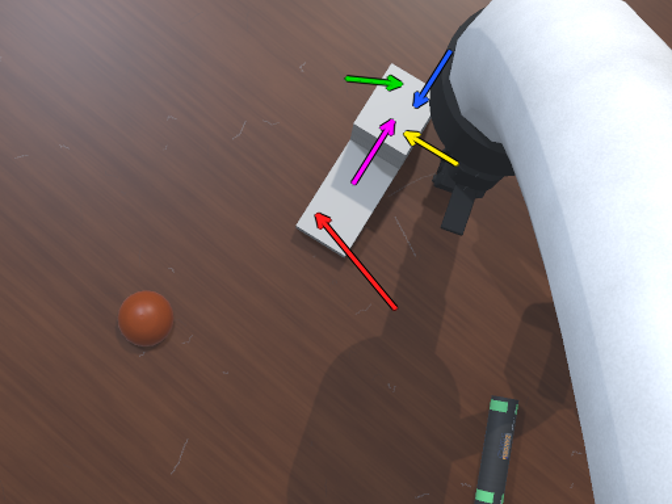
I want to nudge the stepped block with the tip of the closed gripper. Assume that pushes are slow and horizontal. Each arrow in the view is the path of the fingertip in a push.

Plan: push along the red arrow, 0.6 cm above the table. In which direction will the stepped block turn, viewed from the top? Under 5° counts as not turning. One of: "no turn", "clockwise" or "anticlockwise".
clockwise
